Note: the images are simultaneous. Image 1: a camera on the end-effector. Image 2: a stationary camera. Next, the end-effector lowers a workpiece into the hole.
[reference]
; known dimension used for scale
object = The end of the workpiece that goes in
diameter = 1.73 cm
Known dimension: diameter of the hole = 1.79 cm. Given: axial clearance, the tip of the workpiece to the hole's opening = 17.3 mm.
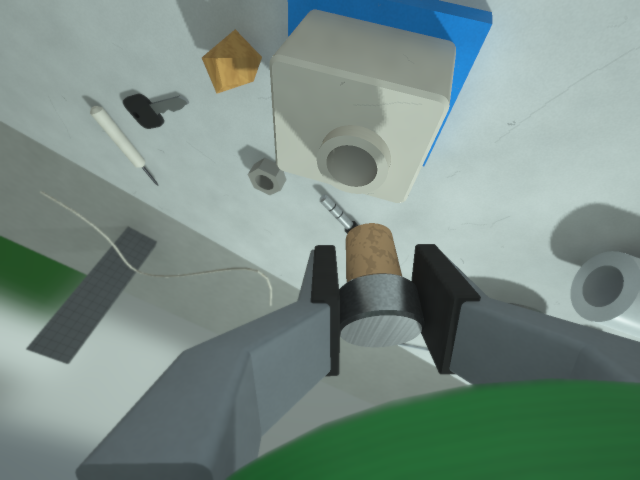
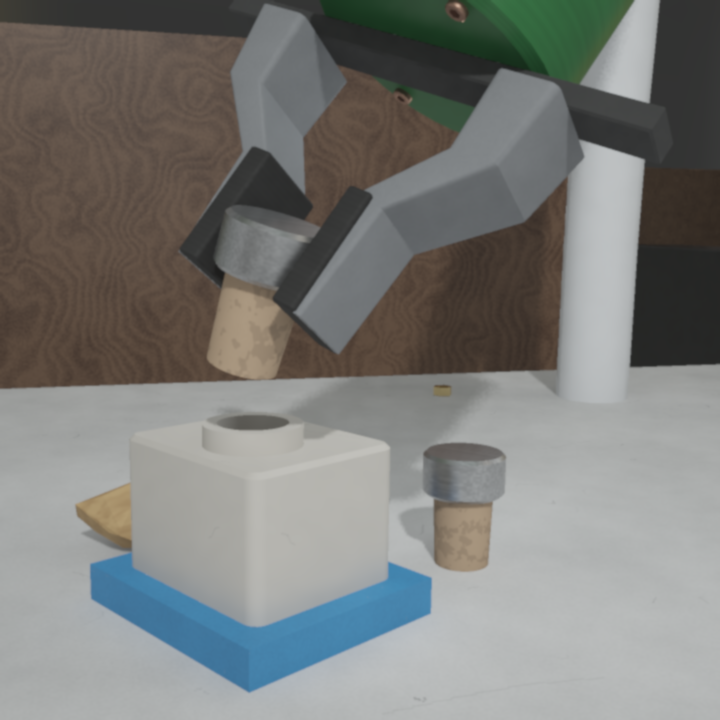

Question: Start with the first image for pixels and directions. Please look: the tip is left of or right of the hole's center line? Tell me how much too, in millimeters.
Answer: right, 13.1 mm
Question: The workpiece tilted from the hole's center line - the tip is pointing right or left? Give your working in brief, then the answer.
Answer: Tip at (368, 238)
30 mm back along its center line: (379, 320)
If it were straight, that would be at (347, 319)
The difference has a component of 30.1 px right
At about 3.51 px/mm, that's 30.1 / 3.51 = 8.6 mm
Its back end leans asin(8.6 / 30) = 17° that way, so its tip points left
So: left
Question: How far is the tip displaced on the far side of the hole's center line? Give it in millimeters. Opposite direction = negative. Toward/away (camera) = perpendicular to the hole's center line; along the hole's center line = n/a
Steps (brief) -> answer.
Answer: The first image: tip at (368, 238), hole at (351, 167)
The second image: tip at (241, 365), hole at (253, 422)
Let g be the gap along the axis, d the offset away from the first image's camera, and s the offset to the right in the first image
s ≈ 13.1 mm
In the first image it looks 20.4 mm out along the axis: 0.68 g + 0.73 d - 0.07 s = 20.4
In the second image it looks 12.9 mm out along the axis: 0.98 g - 0.13 d - 0.17 s = 12.9
Solving: g = 17.2 mm, d = 13.2 mm
So: 13.2
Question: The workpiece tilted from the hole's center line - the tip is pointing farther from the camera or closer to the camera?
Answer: farther
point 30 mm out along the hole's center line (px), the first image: (326, 235)
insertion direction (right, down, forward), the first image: [0.29, -0.79, 0.54]
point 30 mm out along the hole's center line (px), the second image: (252, 301)
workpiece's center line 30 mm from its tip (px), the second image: (276, 237)
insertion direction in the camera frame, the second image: [-0.01, 0.99, 0.15]
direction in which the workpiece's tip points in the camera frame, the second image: [-0.29, 0.92, 0.28]
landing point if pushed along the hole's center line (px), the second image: (242, 440)
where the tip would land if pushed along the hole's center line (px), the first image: (378, 202)
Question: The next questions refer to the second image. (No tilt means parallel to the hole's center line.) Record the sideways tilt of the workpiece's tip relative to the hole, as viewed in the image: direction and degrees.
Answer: Left, 15°
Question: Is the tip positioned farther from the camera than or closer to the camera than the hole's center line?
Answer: closer
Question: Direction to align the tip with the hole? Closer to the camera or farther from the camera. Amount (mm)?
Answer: farther, 18.2 mm
